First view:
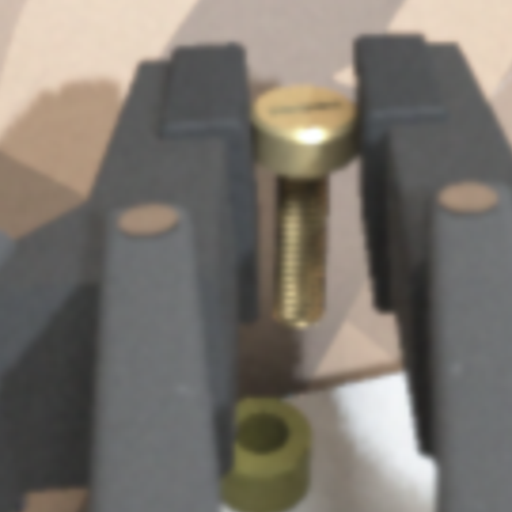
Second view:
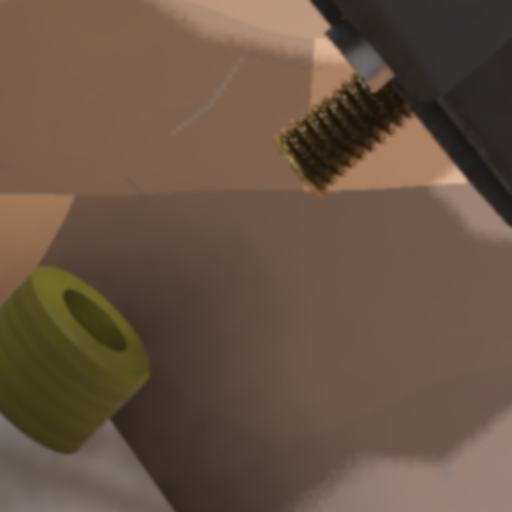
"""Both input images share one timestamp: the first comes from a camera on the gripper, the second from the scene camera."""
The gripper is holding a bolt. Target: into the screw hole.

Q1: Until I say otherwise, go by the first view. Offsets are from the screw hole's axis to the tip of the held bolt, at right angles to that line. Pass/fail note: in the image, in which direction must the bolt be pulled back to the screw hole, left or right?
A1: Left

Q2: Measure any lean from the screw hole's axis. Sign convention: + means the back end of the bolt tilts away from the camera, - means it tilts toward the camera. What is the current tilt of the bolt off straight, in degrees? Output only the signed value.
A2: +9

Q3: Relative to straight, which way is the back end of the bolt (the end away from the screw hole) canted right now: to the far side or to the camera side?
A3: Far side

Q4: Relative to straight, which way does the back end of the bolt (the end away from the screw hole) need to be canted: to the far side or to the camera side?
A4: Camera side
